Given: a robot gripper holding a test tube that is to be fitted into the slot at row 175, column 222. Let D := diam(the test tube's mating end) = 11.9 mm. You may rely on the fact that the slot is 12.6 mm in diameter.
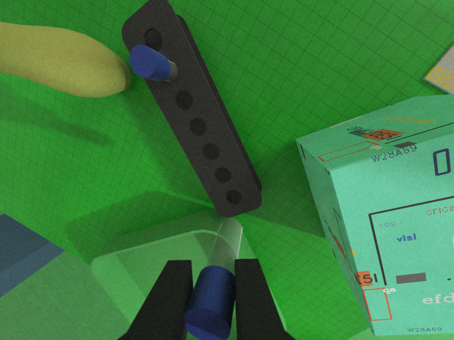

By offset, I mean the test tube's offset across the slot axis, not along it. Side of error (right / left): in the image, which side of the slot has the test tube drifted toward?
Right
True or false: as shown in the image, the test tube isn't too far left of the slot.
True
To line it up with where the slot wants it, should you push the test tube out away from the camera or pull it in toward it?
Pull in
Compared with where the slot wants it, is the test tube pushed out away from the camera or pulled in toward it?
Pushed out
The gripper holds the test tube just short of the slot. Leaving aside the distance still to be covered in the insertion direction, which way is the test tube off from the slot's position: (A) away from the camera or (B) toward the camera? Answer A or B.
A
